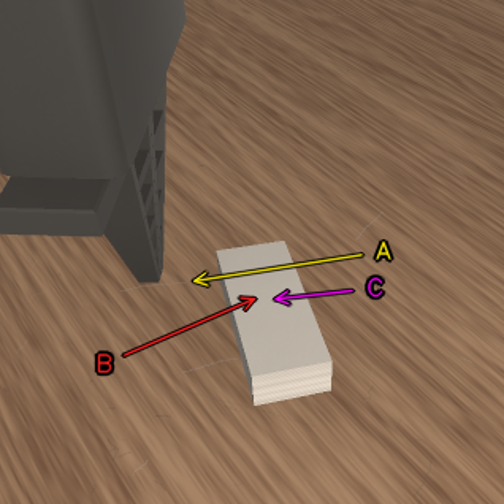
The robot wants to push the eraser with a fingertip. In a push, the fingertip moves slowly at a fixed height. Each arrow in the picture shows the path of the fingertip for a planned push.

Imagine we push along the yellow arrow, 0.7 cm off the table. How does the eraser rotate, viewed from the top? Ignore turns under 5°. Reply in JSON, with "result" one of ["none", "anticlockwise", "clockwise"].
{"result": "anticlockwise"}
